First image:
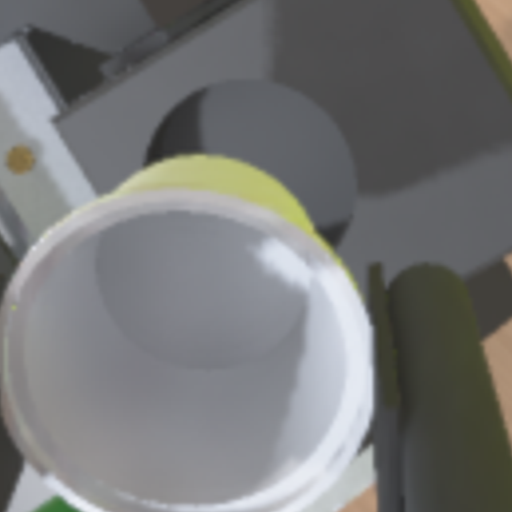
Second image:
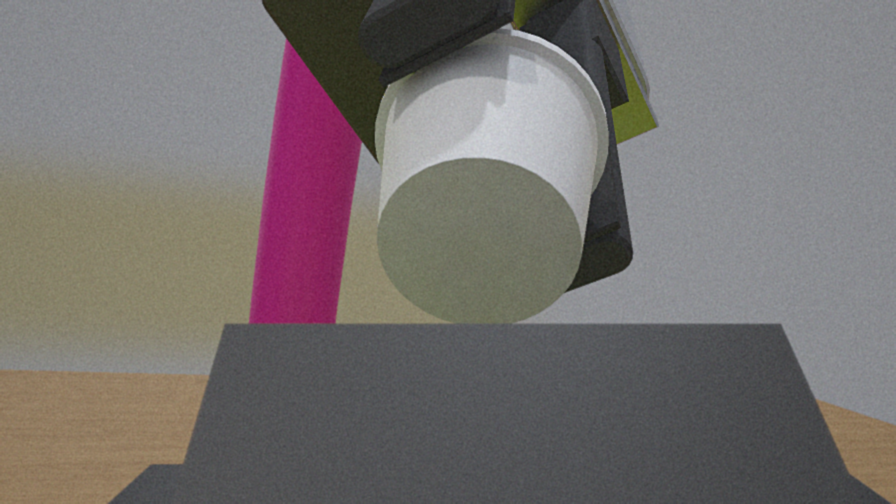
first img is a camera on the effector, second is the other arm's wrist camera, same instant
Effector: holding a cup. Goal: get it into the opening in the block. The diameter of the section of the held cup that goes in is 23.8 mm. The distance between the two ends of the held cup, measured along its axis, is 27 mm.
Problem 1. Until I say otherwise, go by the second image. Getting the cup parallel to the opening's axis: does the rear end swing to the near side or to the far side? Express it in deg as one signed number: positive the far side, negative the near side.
-4
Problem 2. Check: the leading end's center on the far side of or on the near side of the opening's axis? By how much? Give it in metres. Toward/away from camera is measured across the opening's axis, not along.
near side, 0.001 m
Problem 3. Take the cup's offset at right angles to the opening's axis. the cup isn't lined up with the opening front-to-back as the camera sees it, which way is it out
forward, toward the camera
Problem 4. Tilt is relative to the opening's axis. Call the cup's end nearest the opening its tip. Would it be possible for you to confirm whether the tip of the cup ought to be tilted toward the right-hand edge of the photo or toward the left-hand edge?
It ought to be tilted toward the right-hand edge.
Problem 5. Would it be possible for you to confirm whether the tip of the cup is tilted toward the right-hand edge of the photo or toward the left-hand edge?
It is tilted toward the left-hand edge.
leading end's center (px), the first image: (203, 268)
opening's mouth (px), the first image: (248, 185)
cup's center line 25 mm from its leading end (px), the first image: (184, 364)
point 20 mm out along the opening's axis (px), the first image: (219, 229)
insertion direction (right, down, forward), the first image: [0.10, -0.12, 0.99]
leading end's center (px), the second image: (478, 248)
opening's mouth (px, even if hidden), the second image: (471, 451)
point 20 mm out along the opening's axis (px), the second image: (466, 301)
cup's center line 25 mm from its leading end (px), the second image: (490, 147)
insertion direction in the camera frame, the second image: [0.00, 0.64, -0.77]
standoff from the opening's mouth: 0.028 m
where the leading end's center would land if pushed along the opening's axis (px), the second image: (487, 442)
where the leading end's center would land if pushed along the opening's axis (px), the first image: (245, 201)
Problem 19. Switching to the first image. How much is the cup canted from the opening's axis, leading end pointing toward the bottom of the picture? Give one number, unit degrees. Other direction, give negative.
-3
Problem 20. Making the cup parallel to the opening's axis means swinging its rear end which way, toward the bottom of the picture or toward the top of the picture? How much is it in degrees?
up, 3 degrees
